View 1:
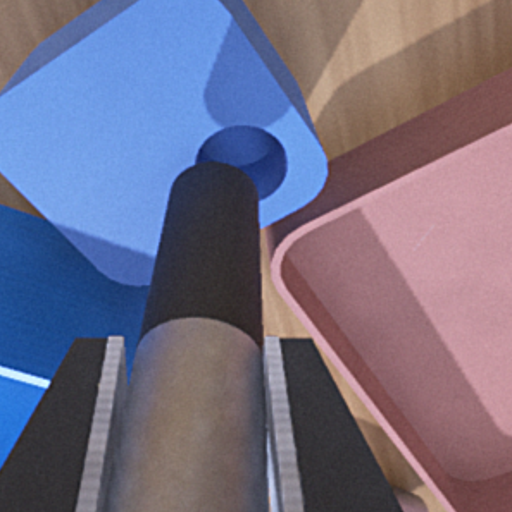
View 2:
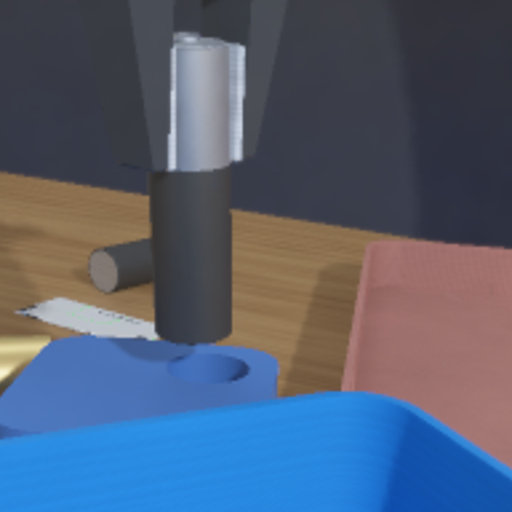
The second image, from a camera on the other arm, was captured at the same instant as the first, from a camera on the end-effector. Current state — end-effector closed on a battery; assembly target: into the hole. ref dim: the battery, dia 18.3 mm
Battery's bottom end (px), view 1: [213, 198]
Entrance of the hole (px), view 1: [241, 166]
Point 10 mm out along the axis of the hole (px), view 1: [244, 192]
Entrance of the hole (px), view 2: [208, 367]
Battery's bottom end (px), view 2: [194, 331]
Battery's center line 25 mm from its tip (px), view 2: [191, 228]
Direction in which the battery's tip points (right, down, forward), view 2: [-0.04, 0.88, 0.47]
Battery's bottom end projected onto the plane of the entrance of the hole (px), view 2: [193, 374]
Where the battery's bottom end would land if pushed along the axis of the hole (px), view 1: [213, 169]
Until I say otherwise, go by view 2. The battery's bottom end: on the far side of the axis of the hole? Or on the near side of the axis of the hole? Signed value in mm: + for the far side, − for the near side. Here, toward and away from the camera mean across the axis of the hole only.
-5
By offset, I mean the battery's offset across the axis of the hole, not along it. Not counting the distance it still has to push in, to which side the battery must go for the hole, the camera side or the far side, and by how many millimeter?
To the far side, 5 mm.
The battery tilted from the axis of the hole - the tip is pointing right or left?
Right
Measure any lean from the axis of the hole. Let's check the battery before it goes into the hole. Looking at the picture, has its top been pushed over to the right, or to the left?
Left
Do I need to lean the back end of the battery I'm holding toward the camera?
No.
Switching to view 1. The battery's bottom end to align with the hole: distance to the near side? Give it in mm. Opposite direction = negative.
0
